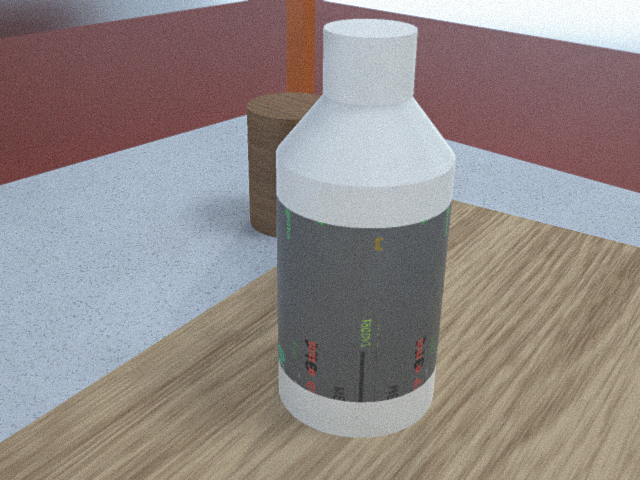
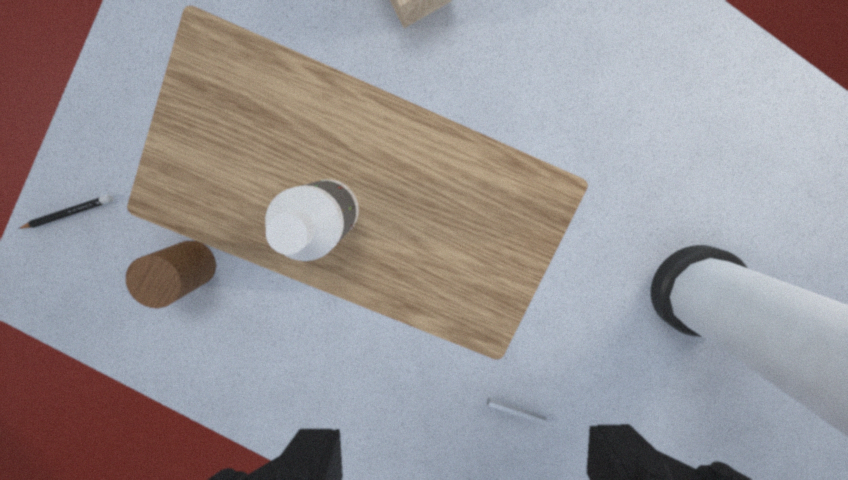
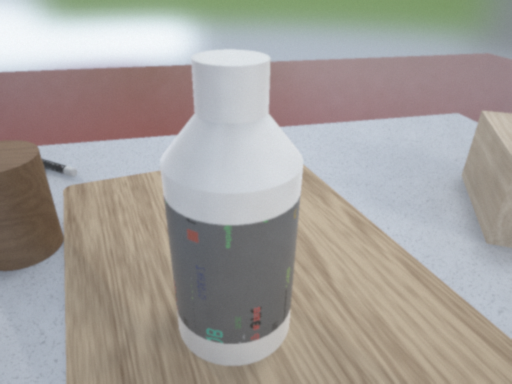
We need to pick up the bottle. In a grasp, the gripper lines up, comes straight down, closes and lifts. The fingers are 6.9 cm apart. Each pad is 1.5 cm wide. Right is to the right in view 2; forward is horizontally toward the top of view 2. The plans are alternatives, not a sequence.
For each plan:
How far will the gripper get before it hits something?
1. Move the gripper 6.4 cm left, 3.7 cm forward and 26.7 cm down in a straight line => About 18.6 cm
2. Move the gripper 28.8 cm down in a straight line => All the way
